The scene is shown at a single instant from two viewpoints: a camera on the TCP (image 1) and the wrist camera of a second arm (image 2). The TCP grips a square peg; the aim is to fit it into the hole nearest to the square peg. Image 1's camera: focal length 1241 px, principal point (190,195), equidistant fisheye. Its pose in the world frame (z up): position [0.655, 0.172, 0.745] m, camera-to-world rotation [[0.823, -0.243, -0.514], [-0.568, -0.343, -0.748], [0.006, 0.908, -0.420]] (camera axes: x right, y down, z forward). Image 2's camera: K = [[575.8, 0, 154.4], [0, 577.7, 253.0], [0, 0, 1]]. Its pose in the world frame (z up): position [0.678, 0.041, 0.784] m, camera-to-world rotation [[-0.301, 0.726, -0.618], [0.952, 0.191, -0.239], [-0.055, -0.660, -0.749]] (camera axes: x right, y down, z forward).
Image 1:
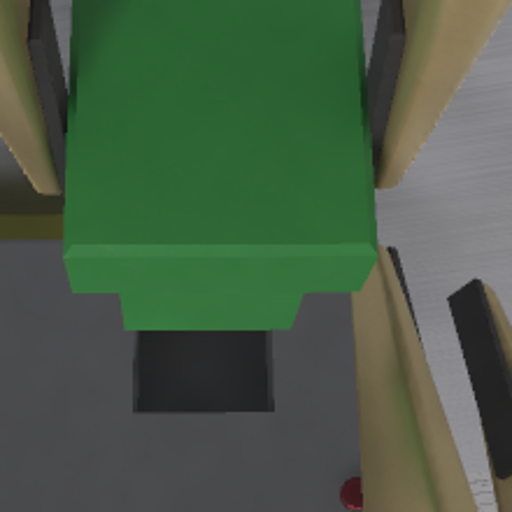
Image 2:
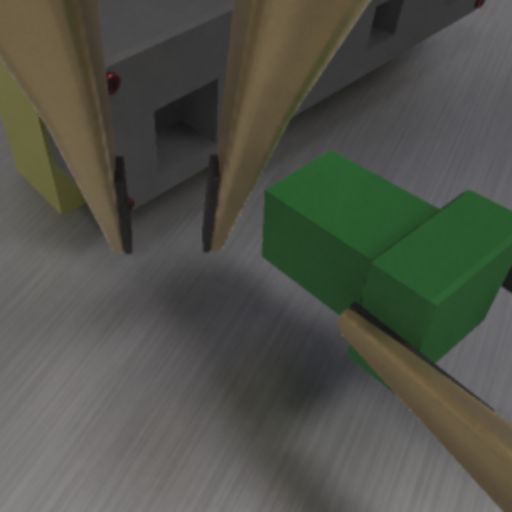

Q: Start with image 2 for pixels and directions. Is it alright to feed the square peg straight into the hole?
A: Not yet. Swing the square peg's rear end 3.8 degrees away from the camera, pivoting on its tip. Then push it straight in.
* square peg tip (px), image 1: (206,251)
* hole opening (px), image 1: (202,345)
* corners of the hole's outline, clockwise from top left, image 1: (134,281), (270,279), (274,411), (132,413)
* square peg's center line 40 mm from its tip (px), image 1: (216,137)
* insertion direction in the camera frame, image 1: [0.01, 0.42, 0.91]
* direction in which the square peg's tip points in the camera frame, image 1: [-0.02, 0.36, 0.93]
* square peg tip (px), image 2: (295,204)
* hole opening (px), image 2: (187,128)
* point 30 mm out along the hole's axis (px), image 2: (258,178)
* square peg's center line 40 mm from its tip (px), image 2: (431,292)
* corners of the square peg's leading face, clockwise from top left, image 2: (264,189), (330,149), (321,217), (261,256)
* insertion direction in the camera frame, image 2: [-0.62, -0.57, 0.55]
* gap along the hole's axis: 43.6 mm
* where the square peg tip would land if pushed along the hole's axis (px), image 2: (186,128)
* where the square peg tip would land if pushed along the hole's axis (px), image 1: (205,346)
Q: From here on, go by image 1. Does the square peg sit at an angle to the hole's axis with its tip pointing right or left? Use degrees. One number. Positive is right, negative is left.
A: -1.3
